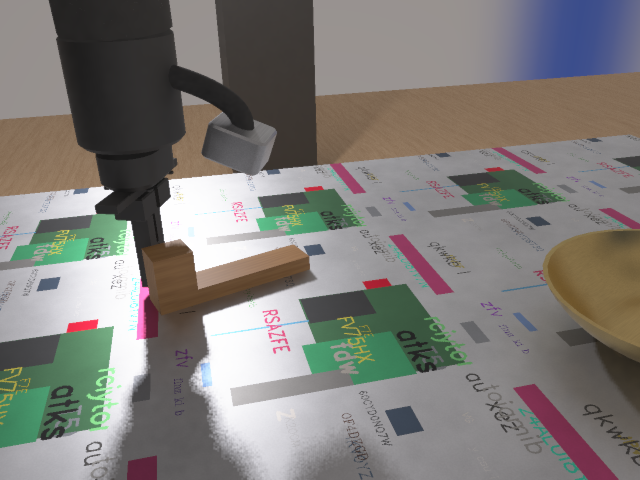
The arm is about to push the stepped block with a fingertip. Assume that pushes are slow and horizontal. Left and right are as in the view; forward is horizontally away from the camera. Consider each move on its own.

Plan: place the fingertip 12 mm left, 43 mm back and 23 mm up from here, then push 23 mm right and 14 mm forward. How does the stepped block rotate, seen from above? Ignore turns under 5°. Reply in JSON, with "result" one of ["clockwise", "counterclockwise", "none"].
{"result": "none"}

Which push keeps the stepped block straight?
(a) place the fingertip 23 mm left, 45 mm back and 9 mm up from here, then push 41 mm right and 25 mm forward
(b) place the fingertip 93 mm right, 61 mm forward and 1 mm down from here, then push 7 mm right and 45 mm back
(a)

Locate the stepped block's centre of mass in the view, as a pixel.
(210, 274)

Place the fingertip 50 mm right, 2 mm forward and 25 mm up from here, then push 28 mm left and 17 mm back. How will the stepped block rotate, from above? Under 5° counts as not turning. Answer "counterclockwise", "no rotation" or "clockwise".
no rotation

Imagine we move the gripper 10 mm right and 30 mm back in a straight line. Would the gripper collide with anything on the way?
Yes

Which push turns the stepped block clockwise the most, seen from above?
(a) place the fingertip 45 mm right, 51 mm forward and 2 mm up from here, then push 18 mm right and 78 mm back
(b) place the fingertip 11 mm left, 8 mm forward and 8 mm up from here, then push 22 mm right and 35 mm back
(a)

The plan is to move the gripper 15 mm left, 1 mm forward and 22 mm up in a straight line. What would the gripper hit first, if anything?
Nothing

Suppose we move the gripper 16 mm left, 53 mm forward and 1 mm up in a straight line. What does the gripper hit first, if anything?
Nothing

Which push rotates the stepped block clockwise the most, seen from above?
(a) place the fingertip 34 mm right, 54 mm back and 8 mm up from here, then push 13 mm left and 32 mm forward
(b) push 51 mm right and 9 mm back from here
(a)
